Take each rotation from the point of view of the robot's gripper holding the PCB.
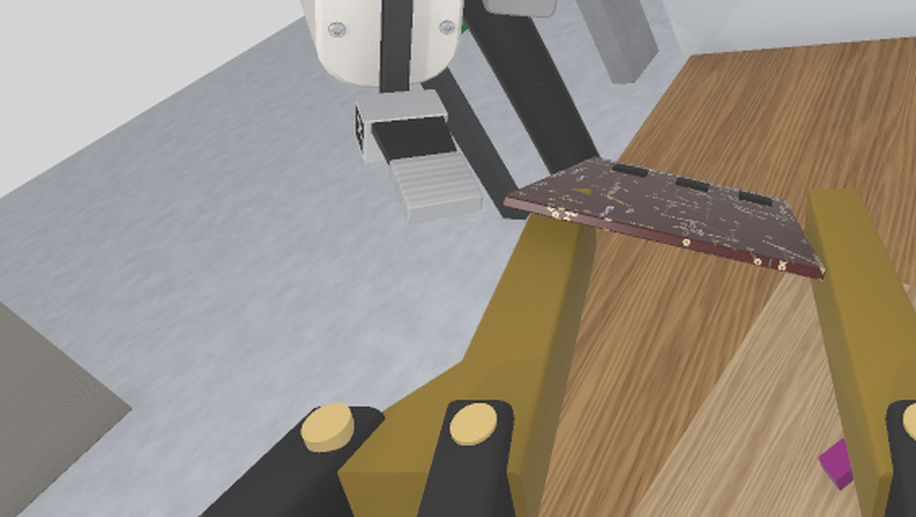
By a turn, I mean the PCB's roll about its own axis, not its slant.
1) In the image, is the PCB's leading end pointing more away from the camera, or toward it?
Away
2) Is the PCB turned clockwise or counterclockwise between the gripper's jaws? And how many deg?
13° clockwise
